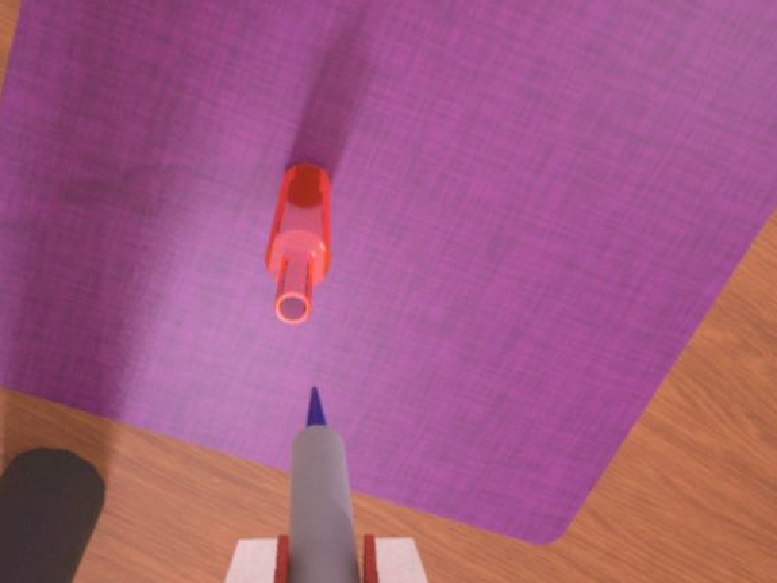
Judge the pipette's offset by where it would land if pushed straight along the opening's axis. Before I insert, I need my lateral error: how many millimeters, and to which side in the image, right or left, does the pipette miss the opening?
8.6 mm, right

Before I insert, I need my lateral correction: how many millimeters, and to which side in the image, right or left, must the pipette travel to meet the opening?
8.6 mm, left

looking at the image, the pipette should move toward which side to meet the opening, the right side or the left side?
the left side

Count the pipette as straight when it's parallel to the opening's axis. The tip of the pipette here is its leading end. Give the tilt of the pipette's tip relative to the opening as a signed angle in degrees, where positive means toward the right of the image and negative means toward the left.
-2°

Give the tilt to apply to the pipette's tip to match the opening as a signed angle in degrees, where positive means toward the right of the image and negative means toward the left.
+2°

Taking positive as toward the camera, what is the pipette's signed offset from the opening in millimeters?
-15.8 mm

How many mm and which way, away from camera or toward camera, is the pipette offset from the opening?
15.8 mm away from the camera.

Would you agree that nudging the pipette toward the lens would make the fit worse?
No

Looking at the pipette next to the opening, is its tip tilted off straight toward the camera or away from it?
Its tip is tilted off away from the camera.

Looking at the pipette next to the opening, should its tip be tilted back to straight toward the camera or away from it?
Its tip should be tilted back toward the camera.
